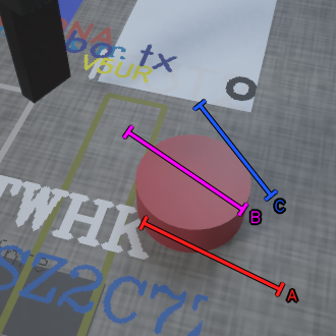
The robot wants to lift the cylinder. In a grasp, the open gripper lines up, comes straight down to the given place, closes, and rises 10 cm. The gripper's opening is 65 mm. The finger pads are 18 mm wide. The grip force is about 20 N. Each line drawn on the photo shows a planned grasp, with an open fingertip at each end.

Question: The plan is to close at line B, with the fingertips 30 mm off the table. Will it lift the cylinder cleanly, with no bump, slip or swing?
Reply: No.
